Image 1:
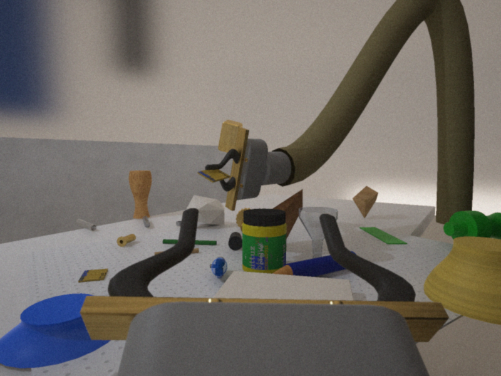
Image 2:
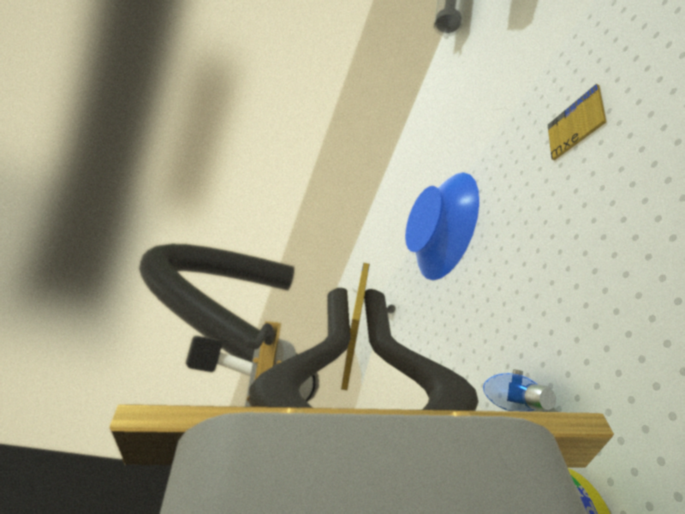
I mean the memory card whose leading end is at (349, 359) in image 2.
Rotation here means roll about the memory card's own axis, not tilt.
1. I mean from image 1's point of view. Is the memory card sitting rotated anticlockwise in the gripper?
Yes
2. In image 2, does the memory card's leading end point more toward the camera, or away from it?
Away
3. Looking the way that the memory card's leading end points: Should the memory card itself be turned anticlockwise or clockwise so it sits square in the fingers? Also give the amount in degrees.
Anticlockwise, 12°
